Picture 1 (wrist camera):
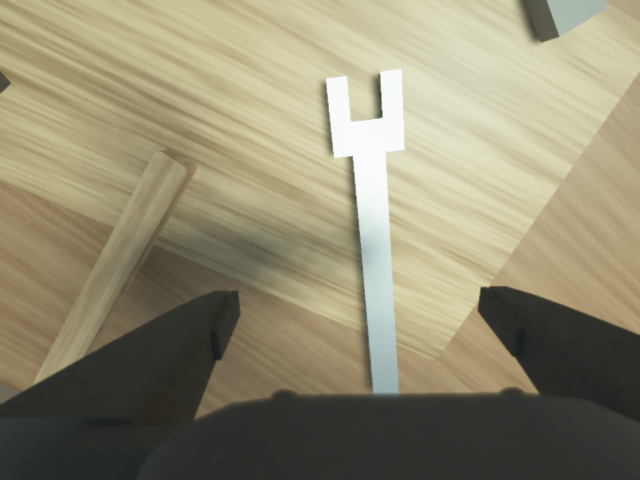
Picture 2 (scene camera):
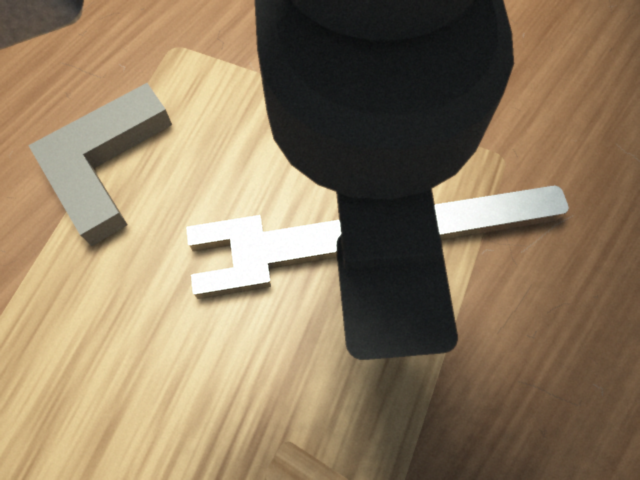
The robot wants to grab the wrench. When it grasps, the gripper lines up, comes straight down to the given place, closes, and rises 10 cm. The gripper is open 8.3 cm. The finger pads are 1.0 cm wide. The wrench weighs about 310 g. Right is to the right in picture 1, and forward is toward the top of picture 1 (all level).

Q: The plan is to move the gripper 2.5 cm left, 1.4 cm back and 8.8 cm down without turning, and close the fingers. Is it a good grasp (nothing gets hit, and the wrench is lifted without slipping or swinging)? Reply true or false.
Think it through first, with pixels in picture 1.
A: Open fingertips: (232, 249) and (373, 246)
Their height above the table: 0.8 cm
Way in: a finger hits the wrench at (374, 240).
Answer: false

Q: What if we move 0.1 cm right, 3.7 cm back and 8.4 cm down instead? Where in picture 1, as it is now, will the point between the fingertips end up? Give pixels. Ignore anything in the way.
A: (345, 286)

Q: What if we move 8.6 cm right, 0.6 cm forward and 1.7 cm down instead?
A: (580, 267)

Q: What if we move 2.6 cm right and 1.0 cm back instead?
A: (431, 325)

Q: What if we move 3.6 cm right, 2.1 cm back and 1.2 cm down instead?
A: (443, 333)
